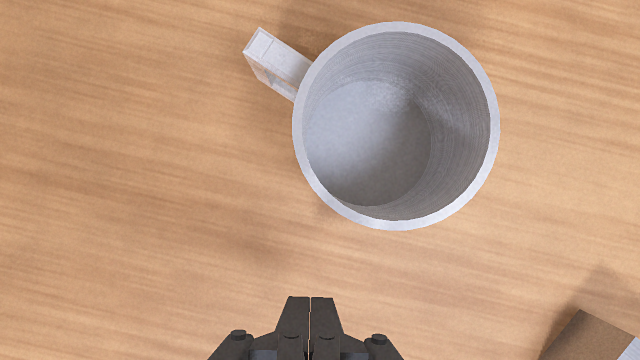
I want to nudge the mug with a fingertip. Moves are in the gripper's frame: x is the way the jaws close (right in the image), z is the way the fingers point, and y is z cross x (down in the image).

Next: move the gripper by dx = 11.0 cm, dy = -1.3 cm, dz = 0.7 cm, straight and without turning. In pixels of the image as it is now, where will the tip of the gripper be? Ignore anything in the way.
(568, 287)

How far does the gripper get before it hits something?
All the way
